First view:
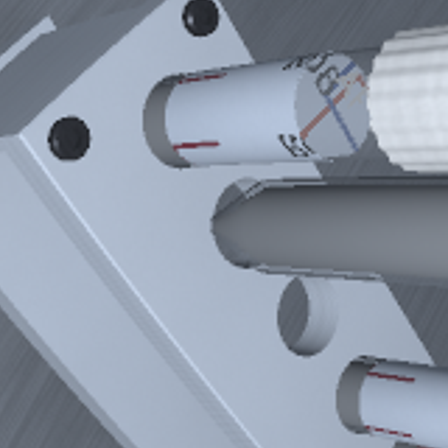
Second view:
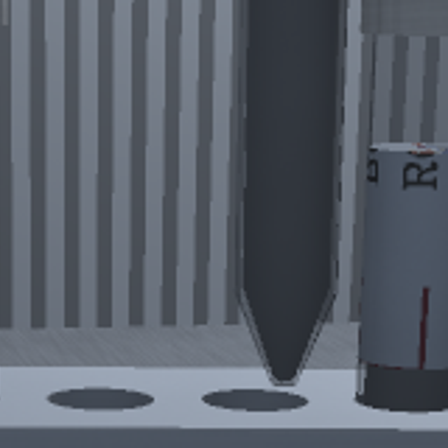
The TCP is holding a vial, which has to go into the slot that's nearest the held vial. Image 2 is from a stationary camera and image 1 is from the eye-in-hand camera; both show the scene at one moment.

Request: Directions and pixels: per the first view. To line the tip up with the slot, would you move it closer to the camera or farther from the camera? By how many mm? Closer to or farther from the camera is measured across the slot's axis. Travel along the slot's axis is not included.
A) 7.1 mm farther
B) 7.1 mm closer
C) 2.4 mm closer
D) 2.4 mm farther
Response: A
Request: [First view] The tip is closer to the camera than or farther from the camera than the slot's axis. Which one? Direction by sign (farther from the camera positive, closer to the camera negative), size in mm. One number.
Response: -7.1
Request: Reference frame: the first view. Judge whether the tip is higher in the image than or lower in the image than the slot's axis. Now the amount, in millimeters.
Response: 0.4 mm lower
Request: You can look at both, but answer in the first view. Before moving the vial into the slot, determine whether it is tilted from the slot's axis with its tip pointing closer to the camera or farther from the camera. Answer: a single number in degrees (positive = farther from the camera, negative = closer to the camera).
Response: -1
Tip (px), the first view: [218, 225]
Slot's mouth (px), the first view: [247, 223]
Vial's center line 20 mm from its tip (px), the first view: [305, 227]
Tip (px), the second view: [283, 384]
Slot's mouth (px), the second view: [254, 400]
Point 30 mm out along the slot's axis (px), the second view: [262, 174]
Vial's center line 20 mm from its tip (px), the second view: [287, 238]
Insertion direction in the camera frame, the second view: [-0.02, 0.94, 0.33]
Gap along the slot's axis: 1.2 mm
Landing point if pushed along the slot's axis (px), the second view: [283, 392]
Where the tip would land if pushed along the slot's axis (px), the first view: [213, 225]
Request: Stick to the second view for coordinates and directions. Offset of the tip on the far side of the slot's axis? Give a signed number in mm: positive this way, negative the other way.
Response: 5.9
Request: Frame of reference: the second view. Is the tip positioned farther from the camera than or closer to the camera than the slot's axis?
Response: Farther
